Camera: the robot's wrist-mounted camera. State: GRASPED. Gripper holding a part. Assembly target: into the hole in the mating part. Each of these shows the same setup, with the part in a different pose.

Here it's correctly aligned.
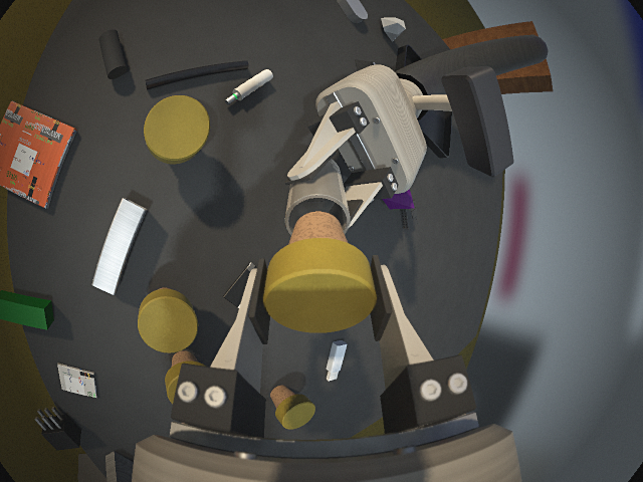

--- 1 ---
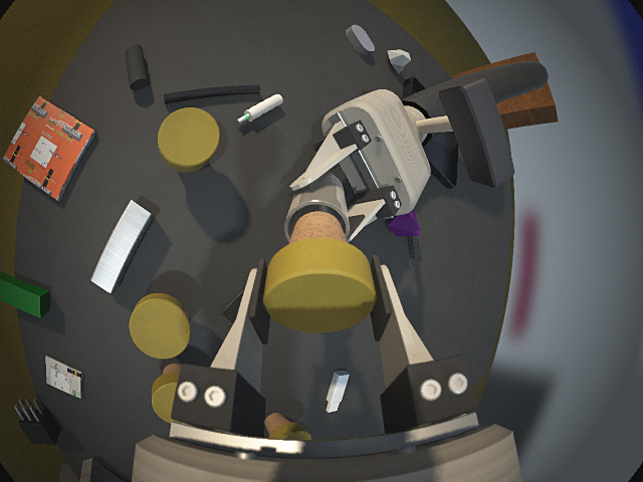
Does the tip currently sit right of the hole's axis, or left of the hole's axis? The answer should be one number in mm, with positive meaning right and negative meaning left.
1
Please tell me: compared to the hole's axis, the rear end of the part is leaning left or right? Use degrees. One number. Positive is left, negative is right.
-4
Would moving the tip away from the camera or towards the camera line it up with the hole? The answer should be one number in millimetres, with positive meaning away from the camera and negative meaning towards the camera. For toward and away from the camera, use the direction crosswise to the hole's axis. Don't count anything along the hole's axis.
3
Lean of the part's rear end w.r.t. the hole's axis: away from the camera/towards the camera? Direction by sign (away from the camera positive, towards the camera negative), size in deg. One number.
9
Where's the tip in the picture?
(317, 230)
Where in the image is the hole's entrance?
(316, 231)
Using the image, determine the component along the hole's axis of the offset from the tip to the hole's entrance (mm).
4 mm
